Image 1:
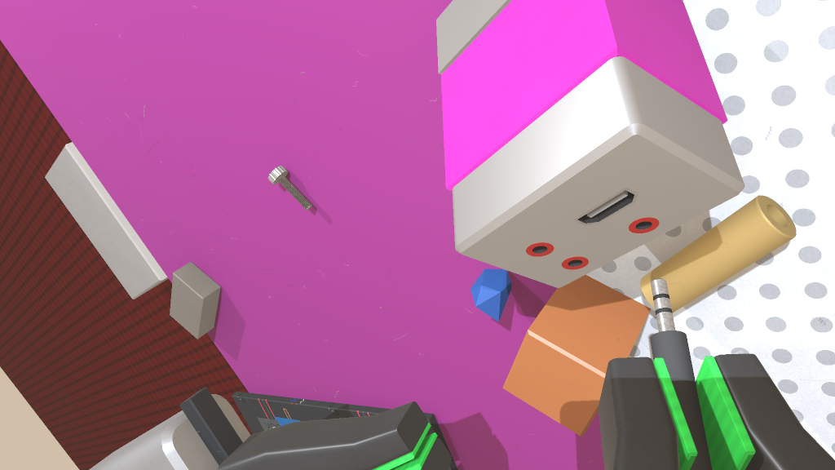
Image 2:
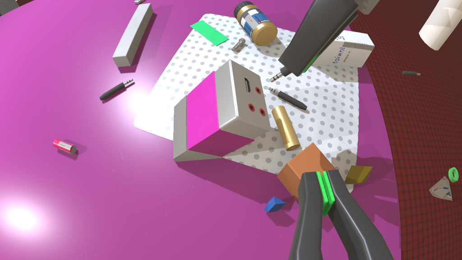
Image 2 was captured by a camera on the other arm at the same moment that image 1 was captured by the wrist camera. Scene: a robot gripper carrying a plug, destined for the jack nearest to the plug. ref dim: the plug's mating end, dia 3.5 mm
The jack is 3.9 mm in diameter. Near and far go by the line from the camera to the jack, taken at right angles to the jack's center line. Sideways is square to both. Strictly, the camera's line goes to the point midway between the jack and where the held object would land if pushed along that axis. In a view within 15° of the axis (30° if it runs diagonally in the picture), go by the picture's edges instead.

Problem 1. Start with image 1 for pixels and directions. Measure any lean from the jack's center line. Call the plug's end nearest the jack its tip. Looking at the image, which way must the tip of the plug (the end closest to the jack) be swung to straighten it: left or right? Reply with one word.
left
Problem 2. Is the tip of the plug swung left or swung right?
It's swung right.
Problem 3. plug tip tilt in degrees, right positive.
3
